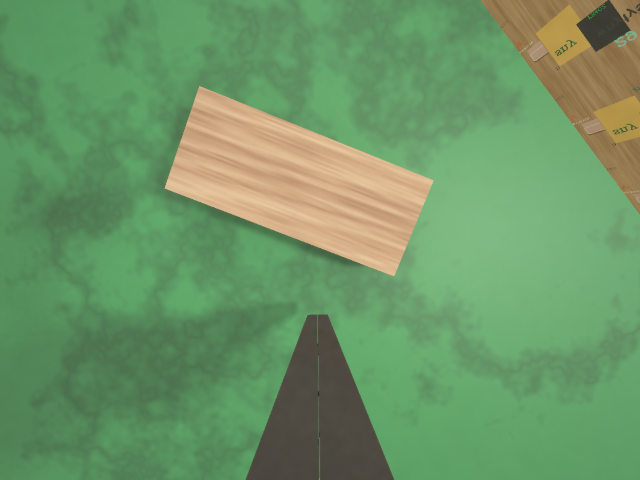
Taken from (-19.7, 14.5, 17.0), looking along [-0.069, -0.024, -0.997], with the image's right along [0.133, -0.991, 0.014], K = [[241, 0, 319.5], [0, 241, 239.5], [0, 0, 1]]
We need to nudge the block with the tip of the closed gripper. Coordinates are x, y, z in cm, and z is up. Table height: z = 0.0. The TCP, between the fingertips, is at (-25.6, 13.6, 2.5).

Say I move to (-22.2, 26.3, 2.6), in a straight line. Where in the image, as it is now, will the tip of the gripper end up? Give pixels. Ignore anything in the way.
(111, 239)

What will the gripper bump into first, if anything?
Nothing

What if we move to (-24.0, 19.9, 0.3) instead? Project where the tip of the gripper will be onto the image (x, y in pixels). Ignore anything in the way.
(230, 274)
